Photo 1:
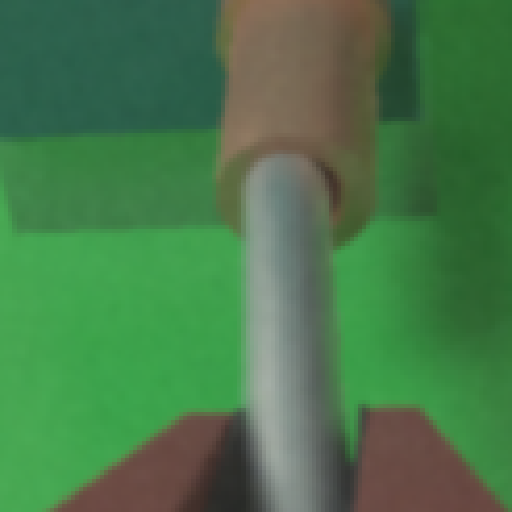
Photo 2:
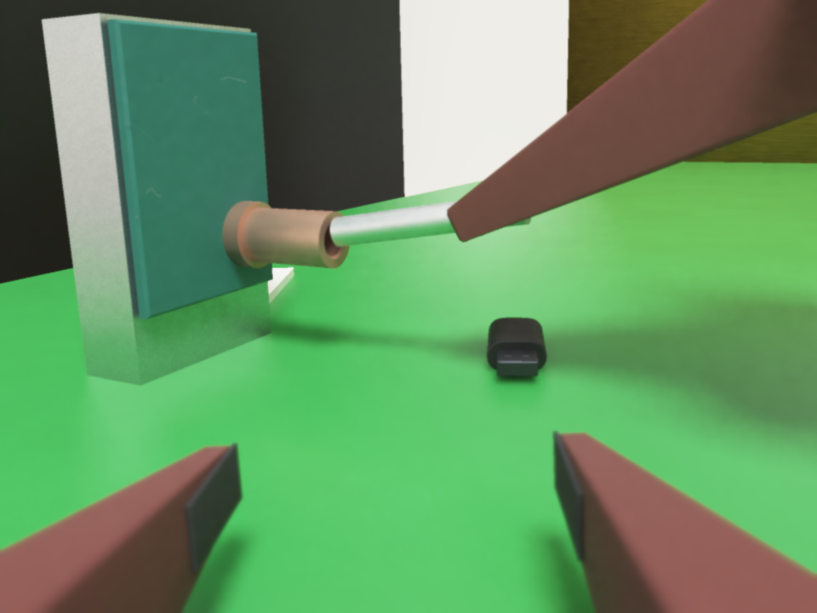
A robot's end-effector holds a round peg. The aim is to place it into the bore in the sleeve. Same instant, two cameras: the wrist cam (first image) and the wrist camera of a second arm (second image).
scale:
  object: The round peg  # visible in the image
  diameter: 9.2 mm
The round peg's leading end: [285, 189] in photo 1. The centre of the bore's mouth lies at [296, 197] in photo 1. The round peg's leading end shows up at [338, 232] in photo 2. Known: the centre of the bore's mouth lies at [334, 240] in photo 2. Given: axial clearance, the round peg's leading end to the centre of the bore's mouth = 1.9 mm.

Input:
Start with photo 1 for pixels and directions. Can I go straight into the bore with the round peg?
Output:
Not yet. Swing the round peg's rear end 3° to the left and 9° further from the camera, pivoting on its leading end. Move the round peg 1.2 mm to the right and 2.7 mm further from the camera. Then slide it straight in.
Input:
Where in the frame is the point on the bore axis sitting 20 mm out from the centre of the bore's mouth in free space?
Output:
[289, 323]
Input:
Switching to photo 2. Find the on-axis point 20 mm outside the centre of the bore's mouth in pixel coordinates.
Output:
[389, 243]
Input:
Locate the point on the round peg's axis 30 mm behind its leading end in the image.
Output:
[424, 221]
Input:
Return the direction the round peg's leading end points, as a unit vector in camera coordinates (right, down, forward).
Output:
[-0.90, 0.07, 0.44]
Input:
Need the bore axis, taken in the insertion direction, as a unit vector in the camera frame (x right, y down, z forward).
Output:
[-0.88, -0.09, 0.47]
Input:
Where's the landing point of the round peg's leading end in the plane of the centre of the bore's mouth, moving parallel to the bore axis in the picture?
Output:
[333, 231]
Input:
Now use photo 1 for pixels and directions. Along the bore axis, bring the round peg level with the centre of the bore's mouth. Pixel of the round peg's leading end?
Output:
[286, 178]
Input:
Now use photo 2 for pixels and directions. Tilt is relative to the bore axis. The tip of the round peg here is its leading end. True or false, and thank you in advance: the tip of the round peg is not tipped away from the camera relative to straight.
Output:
True
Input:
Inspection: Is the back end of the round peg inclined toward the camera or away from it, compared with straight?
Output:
The back end is inclined 3° away from the camera.
